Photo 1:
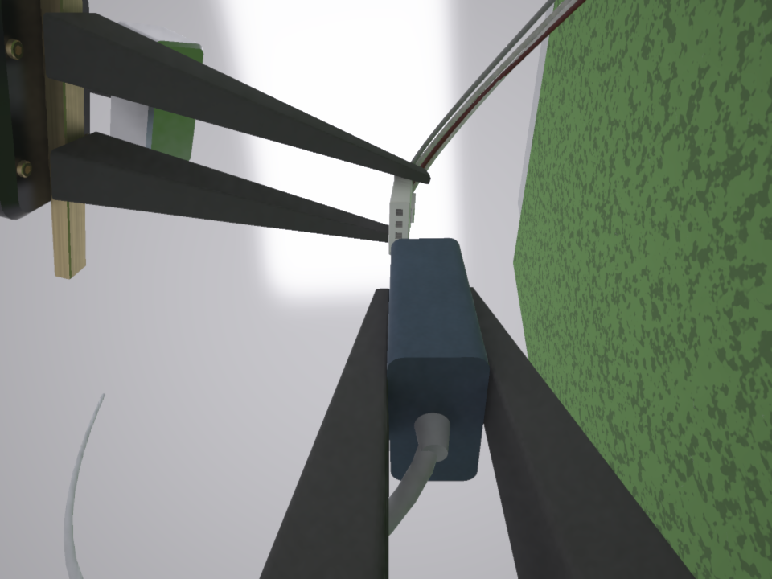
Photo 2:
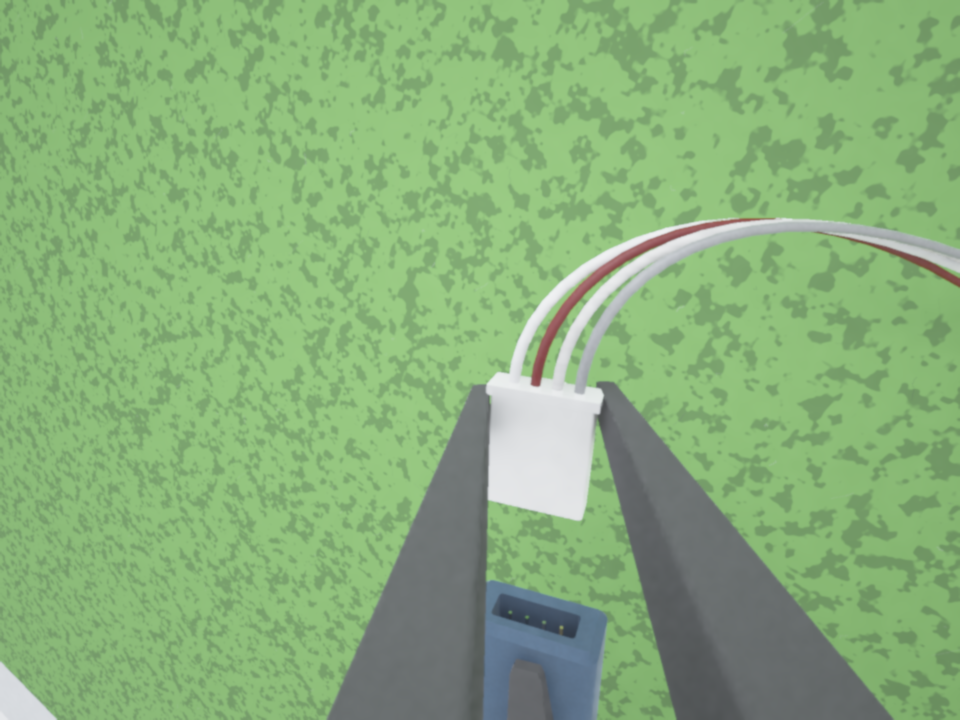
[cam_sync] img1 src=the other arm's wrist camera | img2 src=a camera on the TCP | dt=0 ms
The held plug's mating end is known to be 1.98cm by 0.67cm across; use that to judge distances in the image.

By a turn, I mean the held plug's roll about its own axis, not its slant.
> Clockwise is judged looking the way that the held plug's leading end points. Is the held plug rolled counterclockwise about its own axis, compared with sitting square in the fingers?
No
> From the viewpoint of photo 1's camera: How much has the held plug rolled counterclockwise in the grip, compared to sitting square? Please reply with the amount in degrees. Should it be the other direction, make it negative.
16.5
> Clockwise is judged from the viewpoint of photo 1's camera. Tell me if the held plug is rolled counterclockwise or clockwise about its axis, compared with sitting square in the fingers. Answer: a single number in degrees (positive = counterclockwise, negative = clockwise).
16.5
